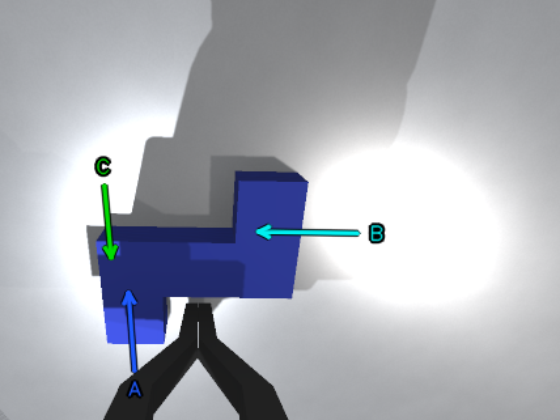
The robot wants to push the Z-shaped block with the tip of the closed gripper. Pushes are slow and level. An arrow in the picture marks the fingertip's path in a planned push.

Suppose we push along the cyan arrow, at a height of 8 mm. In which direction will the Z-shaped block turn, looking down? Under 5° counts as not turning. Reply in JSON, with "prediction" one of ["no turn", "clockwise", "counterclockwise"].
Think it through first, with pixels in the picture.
The push goes from [357, 233] to [258, 231].
In the picture, it goes mostly left.
The center of mass is at [197, 261].
The push's line passes above the center of mass.
Pushing left, above the center of mass, turns it counterclockwise.
Answer: {"prediction": "counterclockwise"}
